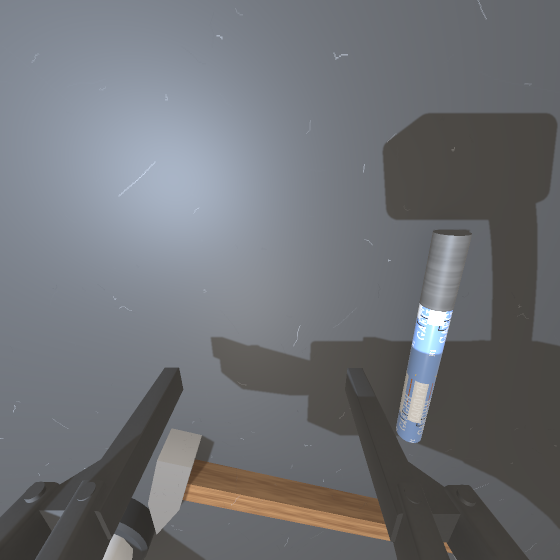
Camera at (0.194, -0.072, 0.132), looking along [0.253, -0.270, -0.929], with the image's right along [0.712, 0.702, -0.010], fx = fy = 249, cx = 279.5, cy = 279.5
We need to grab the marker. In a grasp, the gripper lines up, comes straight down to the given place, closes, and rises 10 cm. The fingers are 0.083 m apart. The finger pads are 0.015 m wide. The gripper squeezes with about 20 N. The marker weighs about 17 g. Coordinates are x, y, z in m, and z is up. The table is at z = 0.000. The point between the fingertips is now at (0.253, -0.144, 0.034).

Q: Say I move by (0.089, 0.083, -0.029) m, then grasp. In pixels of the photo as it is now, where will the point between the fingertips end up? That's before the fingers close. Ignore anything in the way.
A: (465, 349)

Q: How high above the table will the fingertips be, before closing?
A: 0.005 m

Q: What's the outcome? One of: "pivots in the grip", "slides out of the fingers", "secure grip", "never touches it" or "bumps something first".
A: secure grip
